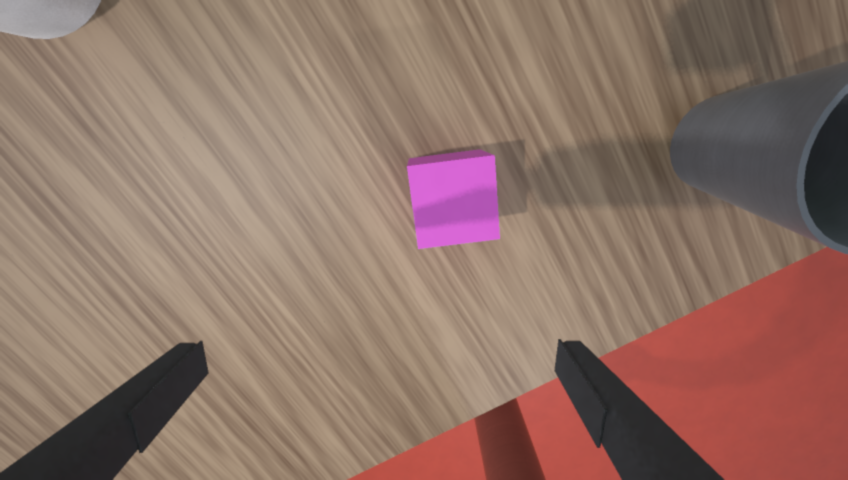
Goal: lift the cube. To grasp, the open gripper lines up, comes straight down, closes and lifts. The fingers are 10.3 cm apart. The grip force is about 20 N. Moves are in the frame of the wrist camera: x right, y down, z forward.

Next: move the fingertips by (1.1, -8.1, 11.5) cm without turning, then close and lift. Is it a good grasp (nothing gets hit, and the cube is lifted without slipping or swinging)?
No.

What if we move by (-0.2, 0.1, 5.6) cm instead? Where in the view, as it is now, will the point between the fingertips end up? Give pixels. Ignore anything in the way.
(390, 319)

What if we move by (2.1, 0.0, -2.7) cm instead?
(463, 393)
